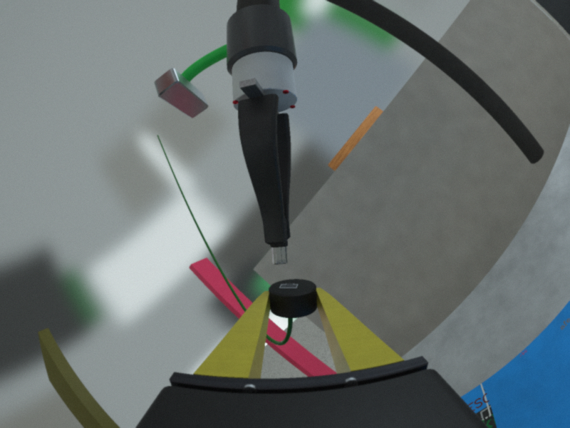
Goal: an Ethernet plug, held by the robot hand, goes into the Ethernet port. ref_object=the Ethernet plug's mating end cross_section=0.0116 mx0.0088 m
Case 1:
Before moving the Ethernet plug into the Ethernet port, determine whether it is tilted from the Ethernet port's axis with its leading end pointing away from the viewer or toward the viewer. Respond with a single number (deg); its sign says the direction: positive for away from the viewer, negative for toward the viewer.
-3

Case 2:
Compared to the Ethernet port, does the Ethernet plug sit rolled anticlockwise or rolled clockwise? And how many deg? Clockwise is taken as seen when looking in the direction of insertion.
Unclear from this view: somewhere between 2 degrees clockwise and 33 degrees anticlockwise. A closer look or another angle would help.

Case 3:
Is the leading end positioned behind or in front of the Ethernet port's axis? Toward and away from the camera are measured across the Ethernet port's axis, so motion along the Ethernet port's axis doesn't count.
Behind

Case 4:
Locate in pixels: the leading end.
[280, 263]

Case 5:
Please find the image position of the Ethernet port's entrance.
[288, 286]

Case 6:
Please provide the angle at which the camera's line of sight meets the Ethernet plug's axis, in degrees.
79 degrees

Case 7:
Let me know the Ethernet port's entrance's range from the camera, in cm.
18.7 cm

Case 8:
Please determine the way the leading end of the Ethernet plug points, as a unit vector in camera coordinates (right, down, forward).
[0.06, 1.00, -0.01]

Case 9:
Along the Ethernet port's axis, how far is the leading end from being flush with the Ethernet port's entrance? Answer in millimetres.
12 mm

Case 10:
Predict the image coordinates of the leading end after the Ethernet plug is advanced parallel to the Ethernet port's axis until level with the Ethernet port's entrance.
[281, 276]
